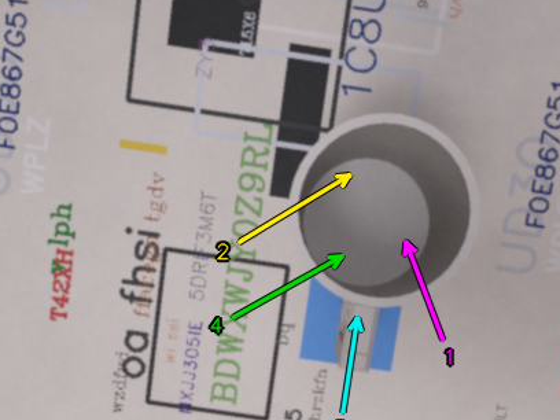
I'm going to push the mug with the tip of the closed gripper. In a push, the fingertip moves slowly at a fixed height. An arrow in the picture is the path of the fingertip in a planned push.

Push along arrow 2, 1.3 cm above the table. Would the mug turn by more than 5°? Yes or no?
Yes
